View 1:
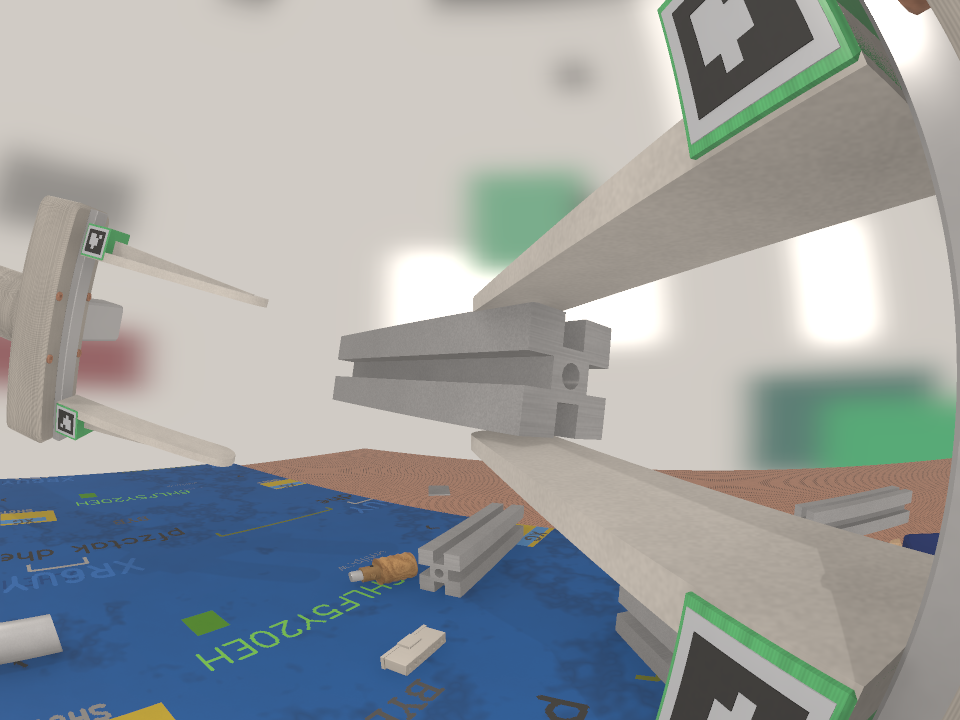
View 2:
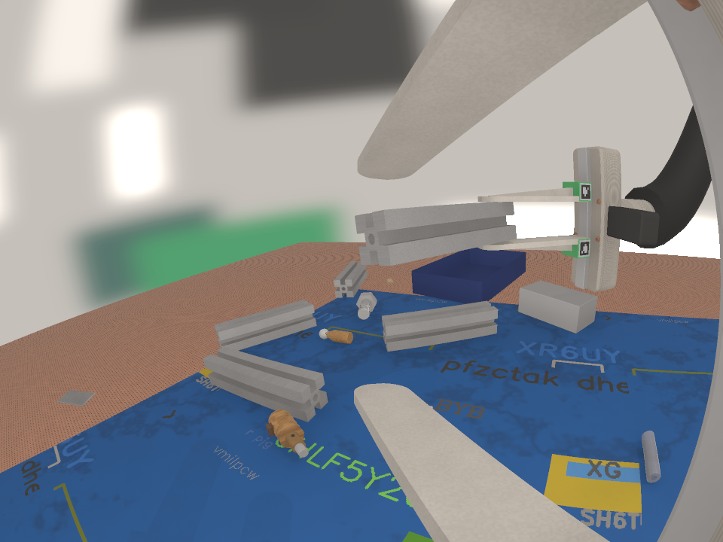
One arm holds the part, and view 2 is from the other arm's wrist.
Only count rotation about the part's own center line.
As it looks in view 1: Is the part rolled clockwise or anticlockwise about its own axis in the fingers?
clockwise
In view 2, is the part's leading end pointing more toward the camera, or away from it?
toward
